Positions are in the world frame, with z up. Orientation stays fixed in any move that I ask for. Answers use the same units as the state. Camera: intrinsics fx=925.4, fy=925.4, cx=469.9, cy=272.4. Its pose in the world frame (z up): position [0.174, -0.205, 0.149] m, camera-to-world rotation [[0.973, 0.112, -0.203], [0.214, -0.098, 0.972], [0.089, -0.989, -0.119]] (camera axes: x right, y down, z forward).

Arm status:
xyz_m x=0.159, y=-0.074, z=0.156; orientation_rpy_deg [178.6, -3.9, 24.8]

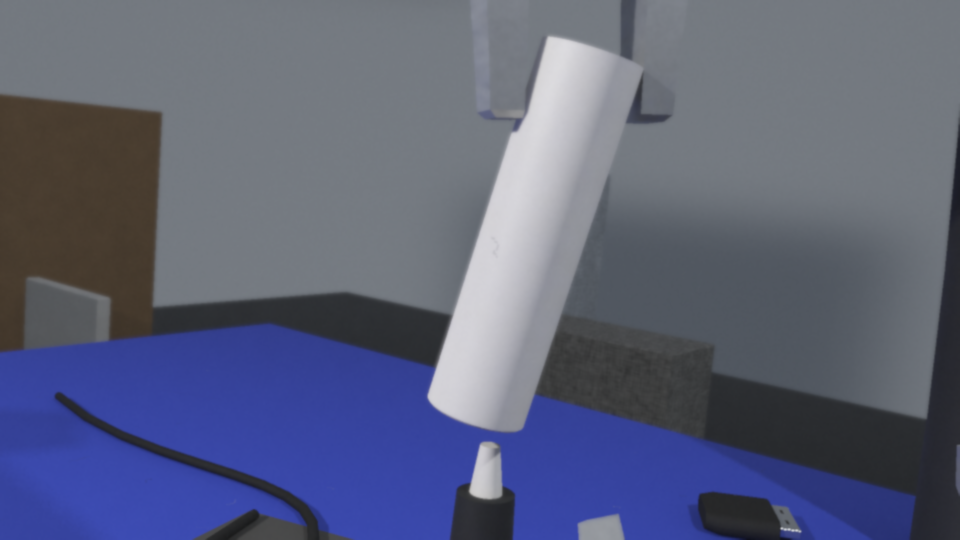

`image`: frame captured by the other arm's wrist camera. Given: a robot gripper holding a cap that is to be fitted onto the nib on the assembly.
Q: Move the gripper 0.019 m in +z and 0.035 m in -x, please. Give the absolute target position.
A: x=0.124, y=-0.074, z=0.175

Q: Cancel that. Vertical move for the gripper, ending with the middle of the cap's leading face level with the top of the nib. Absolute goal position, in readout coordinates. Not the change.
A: x=0.159, y=-0.074, z=0.151
